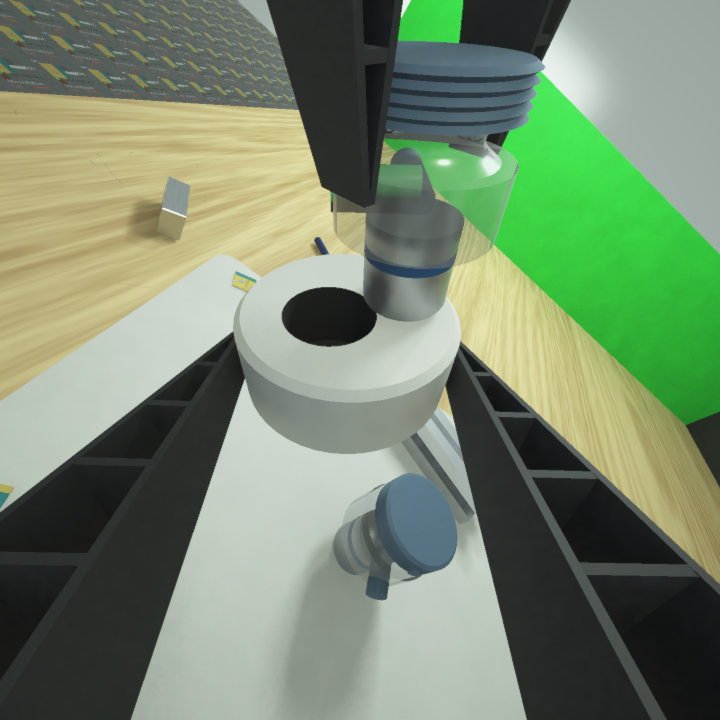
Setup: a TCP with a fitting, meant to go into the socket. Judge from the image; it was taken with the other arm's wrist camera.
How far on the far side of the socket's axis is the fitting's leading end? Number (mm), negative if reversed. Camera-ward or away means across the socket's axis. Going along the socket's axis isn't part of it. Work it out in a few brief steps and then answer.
Leading end at (403, 296), socket at (329, 314)
Gap along the axis ≈ 1.3 mm
Pushed straight in, it lands at (402, 299)
Its miss has a component of 21.0 px away from the camera
Scale that way ≈ 1.8 px/mm
Offset = 21.0 / 1.8 = 11.7 mm
So: +11.7
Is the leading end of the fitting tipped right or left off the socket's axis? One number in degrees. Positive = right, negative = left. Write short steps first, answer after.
Leading end at (403, 296)
50 mm back along its center line: (426, 130)
If it were straight, that would be at (432, 129)
The difference has a component of 6.0 px left
At about 4.06 px/mm, that's 6.0 / 4.06 = 1.5 mm
Its rear end leans asin(1.5 / 50) = 2° that way, so its leading end points right
So: +2
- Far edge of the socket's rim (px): (335, 287)
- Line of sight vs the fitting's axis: 54°
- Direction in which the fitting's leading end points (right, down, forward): [-0.03, 0.69, 0.72]
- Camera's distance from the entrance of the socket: 11.8 cm
